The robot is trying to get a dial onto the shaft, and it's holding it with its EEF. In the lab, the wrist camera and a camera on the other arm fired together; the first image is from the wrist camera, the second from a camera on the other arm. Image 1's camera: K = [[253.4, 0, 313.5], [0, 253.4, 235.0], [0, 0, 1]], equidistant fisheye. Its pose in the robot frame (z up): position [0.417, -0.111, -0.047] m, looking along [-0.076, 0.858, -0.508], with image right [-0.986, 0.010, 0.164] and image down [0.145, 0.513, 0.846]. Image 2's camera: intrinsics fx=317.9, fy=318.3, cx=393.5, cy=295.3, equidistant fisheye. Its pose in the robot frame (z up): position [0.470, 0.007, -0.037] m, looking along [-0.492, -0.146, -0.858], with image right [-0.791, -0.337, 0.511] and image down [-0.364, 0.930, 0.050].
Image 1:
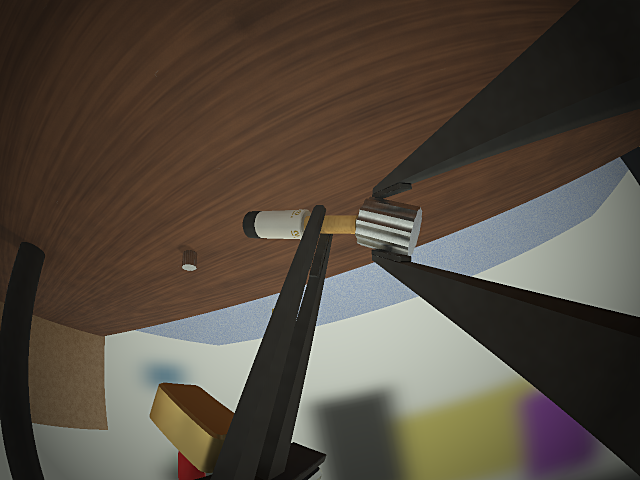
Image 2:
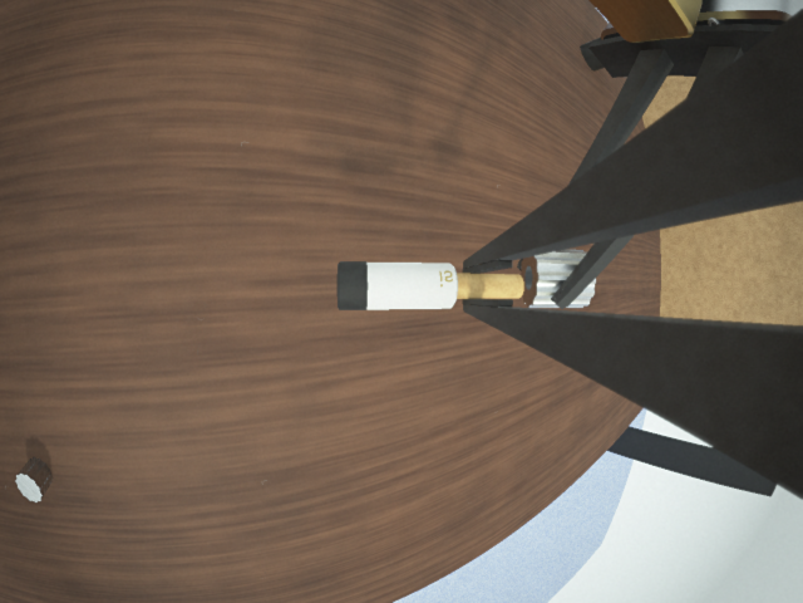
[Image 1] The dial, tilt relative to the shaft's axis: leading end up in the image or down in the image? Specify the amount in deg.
up, 12°
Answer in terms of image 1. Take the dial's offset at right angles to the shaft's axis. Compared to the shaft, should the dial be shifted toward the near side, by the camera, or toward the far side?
Toward the far side, 2.5 mm.
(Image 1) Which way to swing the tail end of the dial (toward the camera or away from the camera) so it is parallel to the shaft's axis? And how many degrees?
away, 7°
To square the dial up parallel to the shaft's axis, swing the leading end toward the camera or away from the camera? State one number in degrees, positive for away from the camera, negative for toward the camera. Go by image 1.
-7
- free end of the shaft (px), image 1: (357, 224)
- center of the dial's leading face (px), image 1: (366, 220)
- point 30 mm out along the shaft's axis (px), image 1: (430, 225)
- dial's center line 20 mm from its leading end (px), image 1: (413, 232)
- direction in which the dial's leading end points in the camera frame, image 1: [-0.82, -0.24, 0.52]
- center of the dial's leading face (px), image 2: (528, 277)
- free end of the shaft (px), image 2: (518, 286)
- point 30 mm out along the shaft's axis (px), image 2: (584, 287)
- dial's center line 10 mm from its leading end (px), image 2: (555, 278)
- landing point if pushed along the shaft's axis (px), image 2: (517, 277)
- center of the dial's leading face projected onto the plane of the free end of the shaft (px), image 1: (355, 220)
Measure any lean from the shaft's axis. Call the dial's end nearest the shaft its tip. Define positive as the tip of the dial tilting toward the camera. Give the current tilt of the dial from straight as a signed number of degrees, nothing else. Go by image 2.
-14
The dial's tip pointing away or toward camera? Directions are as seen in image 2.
away
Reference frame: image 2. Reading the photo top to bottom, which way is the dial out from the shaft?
Toward the top
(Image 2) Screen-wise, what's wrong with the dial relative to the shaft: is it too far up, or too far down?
It's too far up on the screen.
